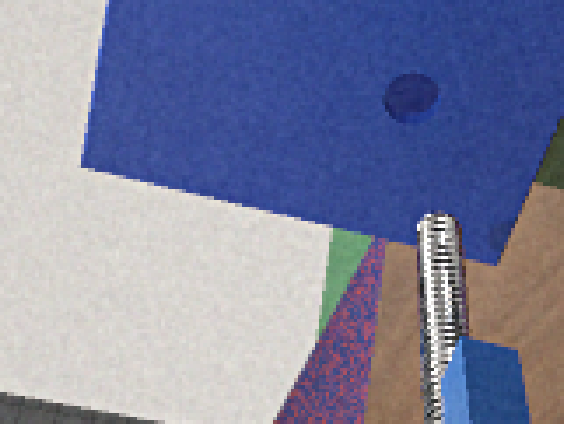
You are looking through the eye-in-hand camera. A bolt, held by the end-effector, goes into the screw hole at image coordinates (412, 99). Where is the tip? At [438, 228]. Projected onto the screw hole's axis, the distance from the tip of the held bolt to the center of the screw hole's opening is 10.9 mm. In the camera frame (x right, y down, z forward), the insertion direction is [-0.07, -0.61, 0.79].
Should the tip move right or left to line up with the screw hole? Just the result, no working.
left
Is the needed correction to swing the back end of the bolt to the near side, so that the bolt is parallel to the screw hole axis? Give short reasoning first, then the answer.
Tip at [438, 228]
20 mm back along its center line: [445, 334]
If it were straight, that would be at [451, 323]
The difference has a component of 10.9 px to the far side
At about 6.82 px/mm, that's 10.9 / 6.82 = 1.6 mm
Its back end leans asin(1.6 / 20) = 5° that way, so its tip points to the near side
Answer: yes
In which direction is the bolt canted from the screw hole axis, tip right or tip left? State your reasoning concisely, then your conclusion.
Tip at [438, 228]
20 mm back along its center line: [445, 334]
If it were straight, that would be at [451, 323]
The difference has a component of 7.1 px left
At about 8.67 px/mm, that's 7.1 / 8.67 = 0.8 mm
Its back end leans asin(0.8 / 20) = 2° that way, so its tip points right
Answer: right
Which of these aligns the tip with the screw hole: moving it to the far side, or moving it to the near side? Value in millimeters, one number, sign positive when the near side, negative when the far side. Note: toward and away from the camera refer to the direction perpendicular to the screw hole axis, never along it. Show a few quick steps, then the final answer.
Tip at [438, 228], screw hole at [412, 99]
Gap along the axis ≈ 10.9 mm
Pushed straight in, it lands at [433, 185]
Its miss has a component of 88.0 px to the far side
Scale that way ≈ 6.68 px/mm
Offset = 88.0 / 6.68 = 13.2 mm
Answer: 13.2
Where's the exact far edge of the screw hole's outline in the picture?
[415, 124]
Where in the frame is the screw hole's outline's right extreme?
[441, 95]
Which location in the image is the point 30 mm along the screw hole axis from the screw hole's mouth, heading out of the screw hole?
[427, 224]
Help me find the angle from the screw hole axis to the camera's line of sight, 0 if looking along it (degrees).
27°
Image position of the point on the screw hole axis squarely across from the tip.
[417, 139]
